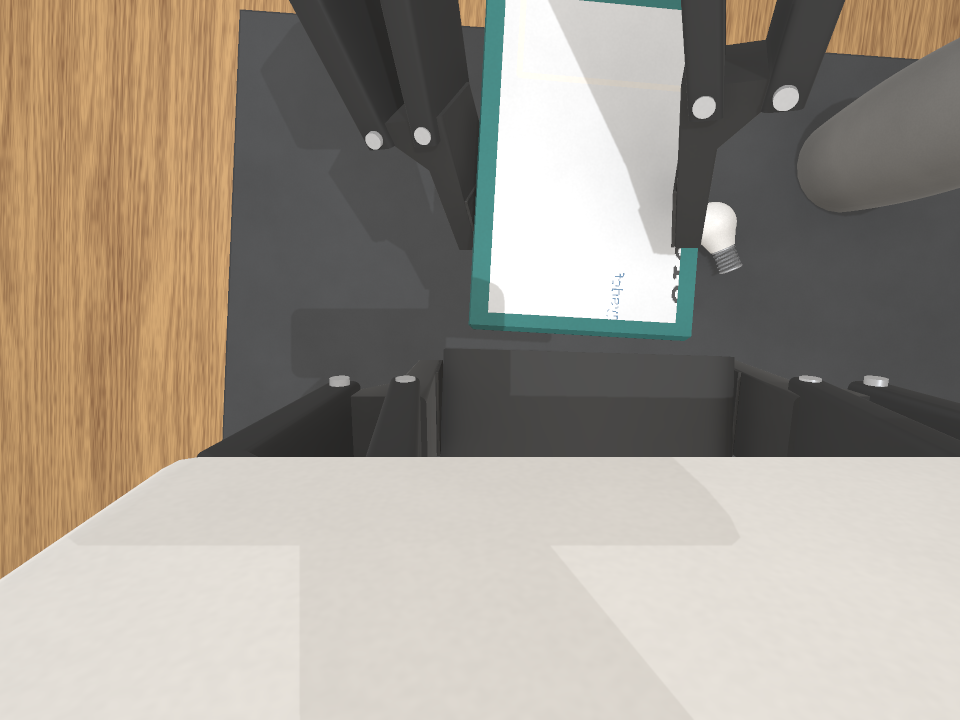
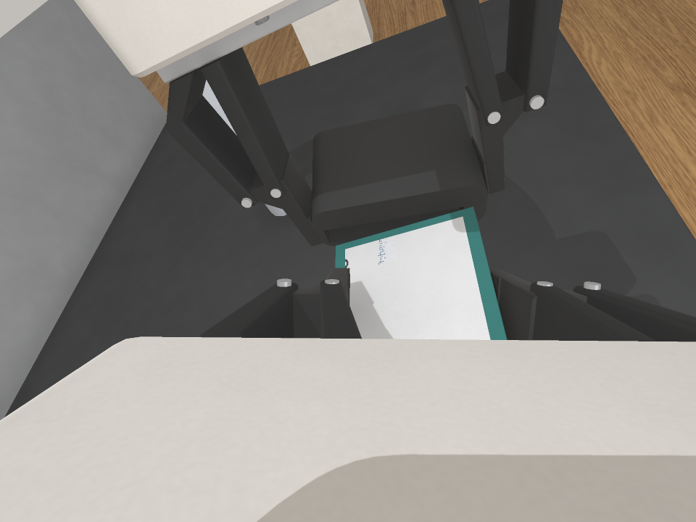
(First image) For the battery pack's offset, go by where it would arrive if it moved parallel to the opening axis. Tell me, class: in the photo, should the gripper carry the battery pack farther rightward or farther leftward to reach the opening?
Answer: It should carry it farther rightward.
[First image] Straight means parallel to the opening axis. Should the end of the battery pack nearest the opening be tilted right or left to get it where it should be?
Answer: right
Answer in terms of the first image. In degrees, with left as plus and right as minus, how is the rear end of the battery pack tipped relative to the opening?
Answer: -2°
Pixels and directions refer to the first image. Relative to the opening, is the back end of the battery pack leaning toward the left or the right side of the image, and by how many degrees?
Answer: Toward the right side, 2 degrees
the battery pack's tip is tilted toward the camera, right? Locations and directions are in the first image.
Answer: no
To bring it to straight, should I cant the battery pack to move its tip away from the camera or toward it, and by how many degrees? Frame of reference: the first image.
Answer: Tip toward the camera, 4°
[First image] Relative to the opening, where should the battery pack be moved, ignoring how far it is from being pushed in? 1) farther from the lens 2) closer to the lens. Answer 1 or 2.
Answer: 1
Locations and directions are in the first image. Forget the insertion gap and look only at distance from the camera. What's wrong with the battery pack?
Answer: Too close to the camera.
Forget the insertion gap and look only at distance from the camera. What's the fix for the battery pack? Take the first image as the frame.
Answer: Move it away from the camera.
